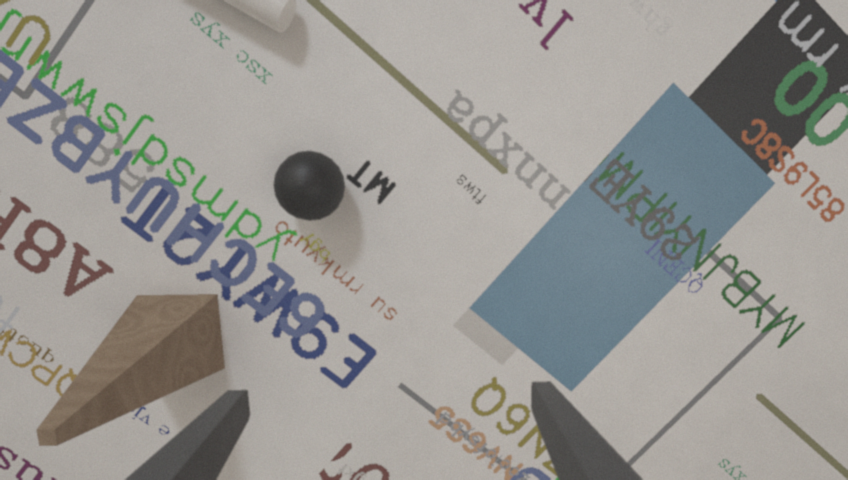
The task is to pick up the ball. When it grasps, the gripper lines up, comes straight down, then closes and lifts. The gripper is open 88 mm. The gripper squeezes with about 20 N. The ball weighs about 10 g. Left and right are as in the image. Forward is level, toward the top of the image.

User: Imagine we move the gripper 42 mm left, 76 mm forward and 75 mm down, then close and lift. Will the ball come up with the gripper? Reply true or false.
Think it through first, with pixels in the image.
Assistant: Open fingertips: (200, 152) and (402, 148)
Their height above the table: 24 mm
Way in: clear.
The fingers overlap it by 4 mm from their tips.
They meet a corner or a slope.
That's too steep for friction to hold.
Answer: false

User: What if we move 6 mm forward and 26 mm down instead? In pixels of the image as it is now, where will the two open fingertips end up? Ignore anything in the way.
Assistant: (272, 350) and (514, 344)

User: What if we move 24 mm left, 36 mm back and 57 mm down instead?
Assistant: (246, 407) and (443, 401)

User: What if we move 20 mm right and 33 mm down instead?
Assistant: (331, 355) and (561, 349)

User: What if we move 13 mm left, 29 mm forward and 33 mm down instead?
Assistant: (239, 283) and (477, 277)

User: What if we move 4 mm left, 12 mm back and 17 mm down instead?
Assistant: (256, 406) and (506, 399)

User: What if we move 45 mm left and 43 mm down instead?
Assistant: (173, 346) and (393, 340)

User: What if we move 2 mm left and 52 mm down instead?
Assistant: (288, 336) and (496, 330)

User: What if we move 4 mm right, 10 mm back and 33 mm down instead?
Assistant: (291, 381) and (519, 375)
